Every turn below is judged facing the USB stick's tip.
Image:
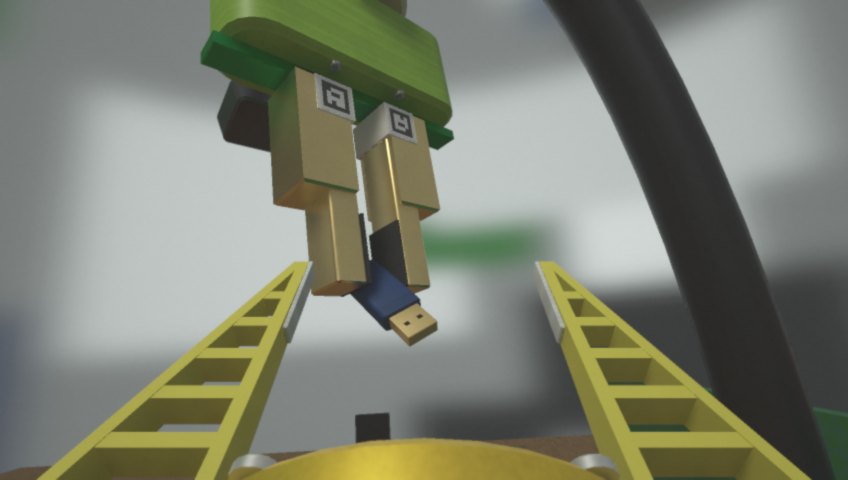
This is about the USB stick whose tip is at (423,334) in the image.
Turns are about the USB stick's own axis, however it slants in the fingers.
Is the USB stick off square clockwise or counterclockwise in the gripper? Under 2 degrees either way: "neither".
counterclockwise
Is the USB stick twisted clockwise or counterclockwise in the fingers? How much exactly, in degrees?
counterclockwise, 31 degrees
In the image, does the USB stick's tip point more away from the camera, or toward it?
toward
